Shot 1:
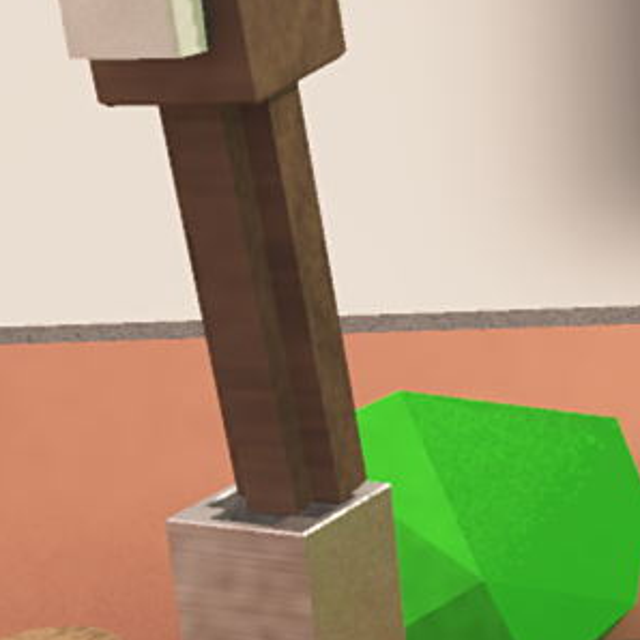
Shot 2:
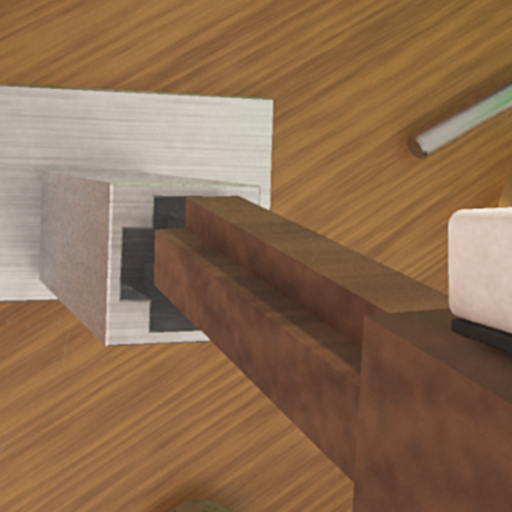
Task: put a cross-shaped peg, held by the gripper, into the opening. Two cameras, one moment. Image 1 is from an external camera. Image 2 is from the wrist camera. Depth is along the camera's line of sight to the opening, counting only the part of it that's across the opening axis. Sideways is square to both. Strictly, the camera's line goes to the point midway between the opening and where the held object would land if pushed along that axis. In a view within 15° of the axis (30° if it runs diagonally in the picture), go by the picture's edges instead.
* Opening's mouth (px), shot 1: (279, 500)
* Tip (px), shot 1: (303, 491)
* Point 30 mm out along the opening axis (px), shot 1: (261, 344)
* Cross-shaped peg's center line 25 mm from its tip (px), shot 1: (279, 366)
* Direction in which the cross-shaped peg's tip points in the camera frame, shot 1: [0.12, 0.88, 0.46]
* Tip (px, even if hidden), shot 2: (208, 252)
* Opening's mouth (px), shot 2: (185, 263)
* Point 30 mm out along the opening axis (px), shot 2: (251, 291)
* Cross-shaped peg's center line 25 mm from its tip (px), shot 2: (264, 292)
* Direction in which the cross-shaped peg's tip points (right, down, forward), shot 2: [-0.29, -0.14, 0.95]
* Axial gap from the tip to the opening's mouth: 1.5 mm
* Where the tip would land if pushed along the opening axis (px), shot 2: (205, 251)
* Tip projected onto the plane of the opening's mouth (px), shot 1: (304, 498)
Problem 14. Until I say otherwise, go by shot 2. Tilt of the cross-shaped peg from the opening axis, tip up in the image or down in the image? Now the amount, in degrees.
7 degrees up
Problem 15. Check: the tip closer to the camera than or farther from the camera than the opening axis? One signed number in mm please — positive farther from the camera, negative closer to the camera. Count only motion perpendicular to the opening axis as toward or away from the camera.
3.0
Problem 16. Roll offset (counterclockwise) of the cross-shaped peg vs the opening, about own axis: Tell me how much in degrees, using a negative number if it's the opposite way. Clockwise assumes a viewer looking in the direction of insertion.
3
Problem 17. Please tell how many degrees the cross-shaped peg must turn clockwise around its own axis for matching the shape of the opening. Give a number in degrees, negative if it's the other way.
3
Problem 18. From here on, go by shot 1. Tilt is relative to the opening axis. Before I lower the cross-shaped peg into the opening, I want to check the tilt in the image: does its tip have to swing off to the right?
No
